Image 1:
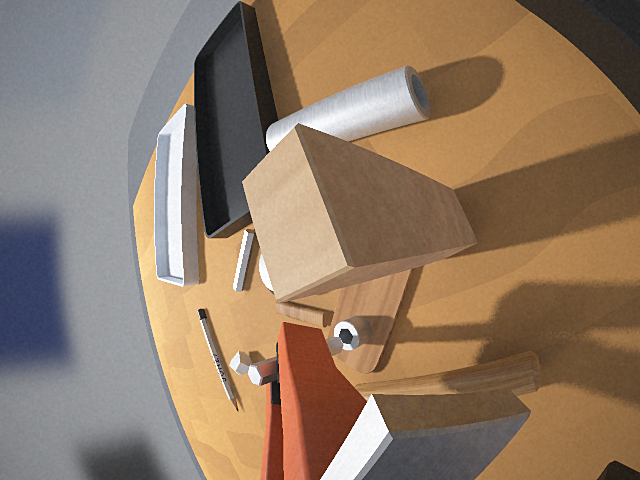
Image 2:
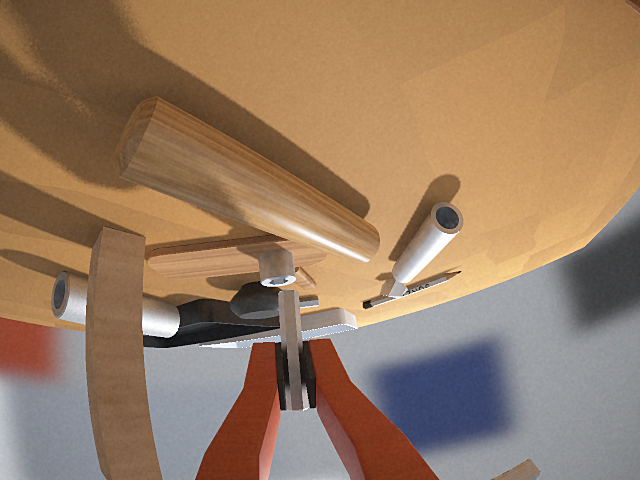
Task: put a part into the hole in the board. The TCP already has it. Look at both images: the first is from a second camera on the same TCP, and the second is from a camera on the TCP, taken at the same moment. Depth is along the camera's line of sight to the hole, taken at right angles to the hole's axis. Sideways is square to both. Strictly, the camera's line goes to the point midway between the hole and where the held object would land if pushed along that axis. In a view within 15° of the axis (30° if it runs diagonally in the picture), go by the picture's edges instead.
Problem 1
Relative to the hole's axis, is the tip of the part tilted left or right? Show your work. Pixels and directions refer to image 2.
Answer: Tip at (288, 291)
30 mm back along its center line: (293, 362)
If it were straight, that would be at (298, 361)
The difference has a component of 5.5 px left
At about 2.48 px/mm, that's 5.5 / 2.48 = 2.2 mm
Its rear end leans asin(2.2 / 30) = 4° that way, so its tip points right
=> Right
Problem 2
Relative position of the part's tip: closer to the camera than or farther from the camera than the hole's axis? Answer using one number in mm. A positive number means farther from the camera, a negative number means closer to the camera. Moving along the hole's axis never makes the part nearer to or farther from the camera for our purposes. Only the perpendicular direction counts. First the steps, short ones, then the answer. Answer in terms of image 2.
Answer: Image 2: tip at (288, 291), hole at (278, 281)
Image 1: tip at (337, 344), hole at (345, 336)
Let g be the gap along the axis, d the offset away from image 2's camera, and s the offset to the right in image 2
s ≈ 3.6 mm
In image 2 it looks 4.6 mm out along the axis: 0.96 g + 0.28 d = 4.6
In image 1 it looks 1.8 mm across the axis (down is positive): -0.77 d + 0.64 s = 1.8
Solving: g = 4.6 mm, d = 0.7 mm
=> +0.7
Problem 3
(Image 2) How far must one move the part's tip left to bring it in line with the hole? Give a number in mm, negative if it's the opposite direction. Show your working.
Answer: Tip at (288, 291), hole at (278, 281)
Gap along the axis ≈ 4.6 mm
Pushed straight in, it lands at (286, 281)
Its miss has a component of 8.4 px right
Scale that way ≈ 2.32 px/mm
Offset = 8.4 / 2.32 = 3.6 mm
=> +3.6
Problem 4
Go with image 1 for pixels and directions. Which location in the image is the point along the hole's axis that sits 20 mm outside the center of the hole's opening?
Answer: (318, 348)
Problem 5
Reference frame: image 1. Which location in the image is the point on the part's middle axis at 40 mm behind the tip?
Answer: (274, 368)
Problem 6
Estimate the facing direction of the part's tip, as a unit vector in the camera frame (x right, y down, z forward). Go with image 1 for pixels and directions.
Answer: [0.63, 0.04, 0.77]
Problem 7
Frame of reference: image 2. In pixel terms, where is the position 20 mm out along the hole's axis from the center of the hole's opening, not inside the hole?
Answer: (284, 328)
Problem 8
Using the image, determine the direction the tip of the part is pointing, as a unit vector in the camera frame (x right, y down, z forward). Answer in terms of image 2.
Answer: [-0.09, -0.90, 0.42]
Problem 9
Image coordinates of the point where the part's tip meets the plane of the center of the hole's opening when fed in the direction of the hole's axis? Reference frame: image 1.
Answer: (342, 341)
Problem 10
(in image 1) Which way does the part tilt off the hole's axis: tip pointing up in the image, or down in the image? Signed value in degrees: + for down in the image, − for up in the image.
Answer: +2
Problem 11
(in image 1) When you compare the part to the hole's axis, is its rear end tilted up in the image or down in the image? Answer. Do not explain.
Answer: Up
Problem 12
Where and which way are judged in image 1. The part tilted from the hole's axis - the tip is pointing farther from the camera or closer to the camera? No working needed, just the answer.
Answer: Farther
